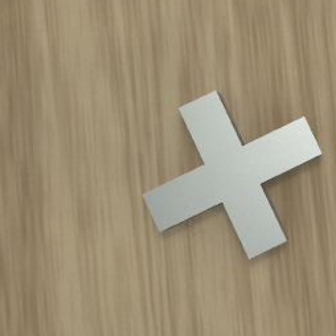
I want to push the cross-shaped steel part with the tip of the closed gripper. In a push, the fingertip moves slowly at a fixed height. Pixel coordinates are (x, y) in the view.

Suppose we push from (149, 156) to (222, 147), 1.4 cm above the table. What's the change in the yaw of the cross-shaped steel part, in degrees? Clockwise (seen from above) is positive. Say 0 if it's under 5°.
27
